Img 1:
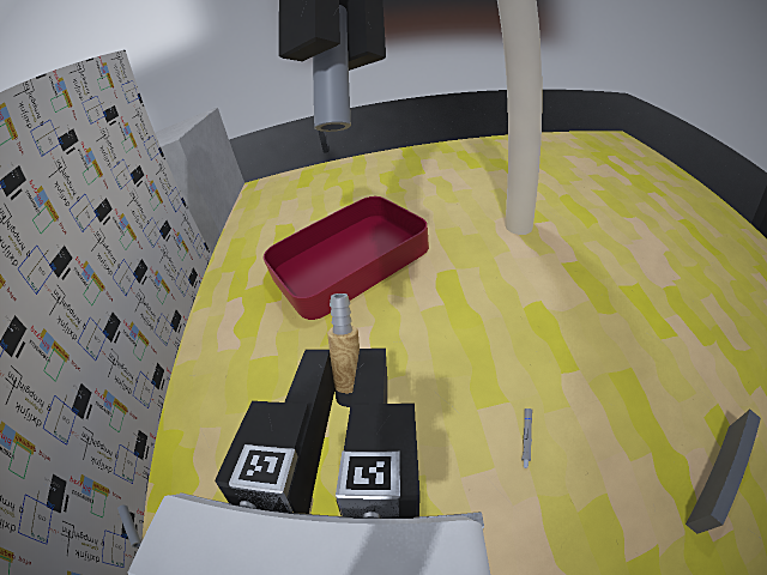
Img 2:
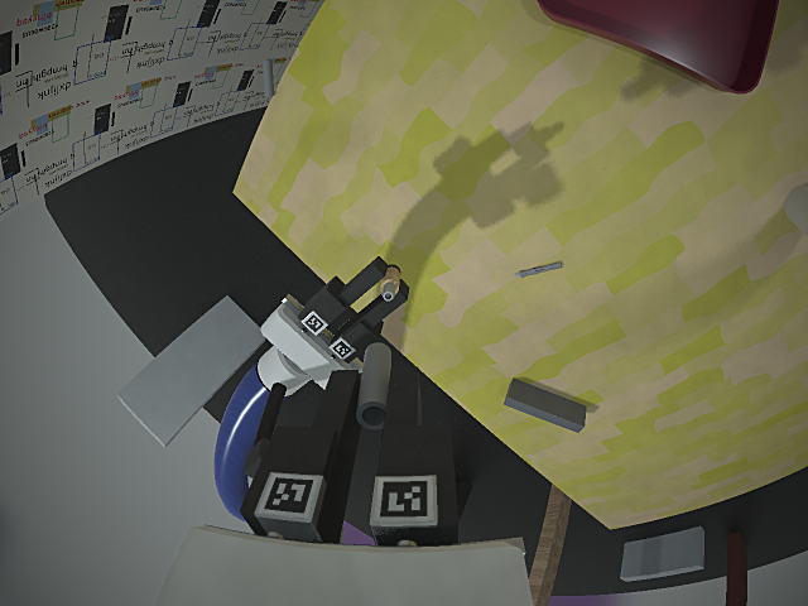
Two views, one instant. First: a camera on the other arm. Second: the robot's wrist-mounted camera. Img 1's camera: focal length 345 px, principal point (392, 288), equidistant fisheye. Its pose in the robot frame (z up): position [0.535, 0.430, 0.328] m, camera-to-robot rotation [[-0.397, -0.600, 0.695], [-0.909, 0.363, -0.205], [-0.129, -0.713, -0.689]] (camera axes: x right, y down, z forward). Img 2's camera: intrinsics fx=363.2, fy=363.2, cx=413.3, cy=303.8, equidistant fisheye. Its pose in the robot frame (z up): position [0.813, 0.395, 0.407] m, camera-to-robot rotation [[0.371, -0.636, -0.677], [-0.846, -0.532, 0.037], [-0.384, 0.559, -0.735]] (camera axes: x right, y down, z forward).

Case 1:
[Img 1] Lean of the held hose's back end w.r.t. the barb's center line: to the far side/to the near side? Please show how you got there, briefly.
If it were straight, the held hose would be seen about 100° from end-on
It's seen about 105° from end-on
Its back end leans 105 - 100 = 5° to the far side, so its leading end points to the near side
Answer: far side

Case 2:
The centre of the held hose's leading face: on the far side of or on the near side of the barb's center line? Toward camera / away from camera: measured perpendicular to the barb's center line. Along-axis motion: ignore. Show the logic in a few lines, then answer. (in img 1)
Img 1: leading end at (332, 127), barb at (339, 295)
Img 2: leading end at (378, 354), barb at (388, 296)
Let g be the gap along the axis, d the offset away from img 1's camera, and s the offset to the right in img 1
s ≈ 1.8 mm
In img 1 it looks 63.8 mm out along the axis: 0.95 g + 0.32 d = 63.8
In img 2 it looks 30.5 mm out along the axis: 0.38 g - 0.82 d + 0.43 s = 30.5
Solving: g = 68.7 mm, d = -4.4 mm
Answer: near side

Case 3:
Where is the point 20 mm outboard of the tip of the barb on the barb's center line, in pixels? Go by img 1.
(335, 249)

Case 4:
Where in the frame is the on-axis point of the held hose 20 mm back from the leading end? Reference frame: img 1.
(331, 80)

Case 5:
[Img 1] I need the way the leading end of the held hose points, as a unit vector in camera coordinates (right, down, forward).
[0.06, 0.97, 0.22]

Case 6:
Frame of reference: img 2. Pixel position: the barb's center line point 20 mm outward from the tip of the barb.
(386, 308)

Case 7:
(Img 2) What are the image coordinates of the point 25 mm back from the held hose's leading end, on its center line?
(376, 379)

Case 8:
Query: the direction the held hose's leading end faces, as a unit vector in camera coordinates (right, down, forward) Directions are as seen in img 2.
[-0.06, -0.32, 0.94]

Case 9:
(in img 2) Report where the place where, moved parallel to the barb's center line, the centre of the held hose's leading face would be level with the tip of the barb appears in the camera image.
(386, 302)

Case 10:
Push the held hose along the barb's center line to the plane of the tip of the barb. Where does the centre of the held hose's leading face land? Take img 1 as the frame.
(343, 298)

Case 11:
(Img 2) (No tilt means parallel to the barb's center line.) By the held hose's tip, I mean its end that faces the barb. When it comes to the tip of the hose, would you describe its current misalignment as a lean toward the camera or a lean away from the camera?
Away

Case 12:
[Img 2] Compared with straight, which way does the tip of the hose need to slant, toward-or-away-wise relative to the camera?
Toward the camera
